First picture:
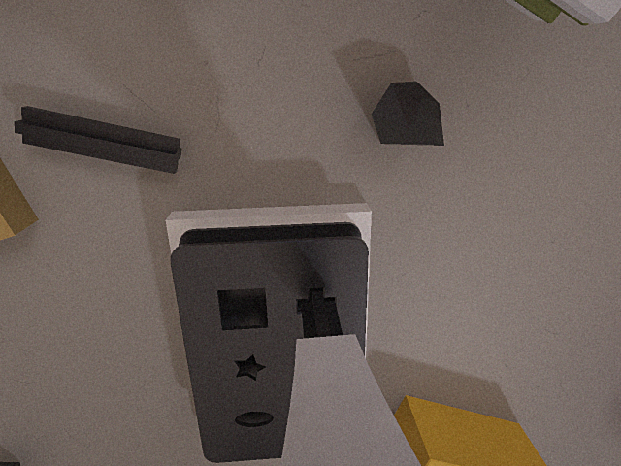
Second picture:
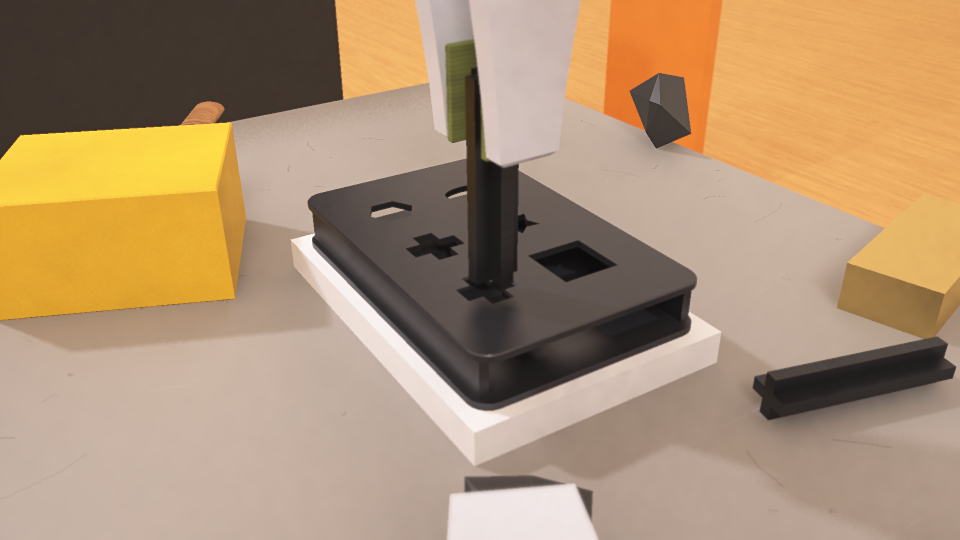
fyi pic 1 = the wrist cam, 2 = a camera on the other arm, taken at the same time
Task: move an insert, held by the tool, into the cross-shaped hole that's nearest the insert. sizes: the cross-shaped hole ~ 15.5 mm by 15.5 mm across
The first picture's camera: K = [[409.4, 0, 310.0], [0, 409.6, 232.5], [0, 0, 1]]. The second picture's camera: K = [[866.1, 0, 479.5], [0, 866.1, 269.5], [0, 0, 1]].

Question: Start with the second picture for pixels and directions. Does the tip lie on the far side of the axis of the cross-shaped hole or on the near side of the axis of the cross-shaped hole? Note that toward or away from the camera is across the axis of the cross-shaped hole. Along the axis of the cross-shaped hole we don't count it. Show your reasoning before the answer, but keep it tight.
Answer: The second picture: tip at [493, 274], cross-shaped hole at [487, 287]
The first picture: tip at [318, 306], cross-shaped hole at [316, 305]
Let g be the gap along the axis, d the offset away from the second picture's camera, and s the offset to the right in the second picture
s ≈ 1.6 mm
In the second picture it looks 3.5 mm out along the axis: 0.86 g + 0.5 d = 3.5
In the first picture it looks 0.6 mm across the axis (right is positive): -0.63 d - 0.78 s = 0.6
Solving: g = 5.8 mm, d = -2.9 mm
Final answer: Near side
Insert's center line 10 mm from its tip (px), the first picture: [320, 321]
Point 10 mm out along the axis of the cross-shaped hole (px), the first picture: [318, 319]
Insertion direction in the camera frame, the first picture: [-0.07, -0.39, 0.92]
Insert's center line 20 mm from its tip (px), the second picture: [493, 209]
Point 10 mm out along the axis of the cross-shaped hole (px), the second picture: [487, 256]
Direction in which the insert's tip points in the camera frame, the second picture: [0.01, 0.88, 0.48]
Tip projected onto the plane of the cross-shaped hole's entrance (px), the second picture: [493, 292]
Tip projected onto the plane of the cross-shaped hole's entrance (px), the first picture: [316, 298]

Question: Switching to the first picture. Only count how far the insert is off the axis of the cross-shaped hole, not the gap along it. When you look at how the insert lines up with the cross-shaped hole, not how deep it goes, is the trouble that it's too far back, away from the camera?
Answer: No

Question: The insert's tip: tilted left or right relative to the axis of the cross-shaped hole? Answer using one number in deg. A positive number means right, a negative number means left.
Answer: 0
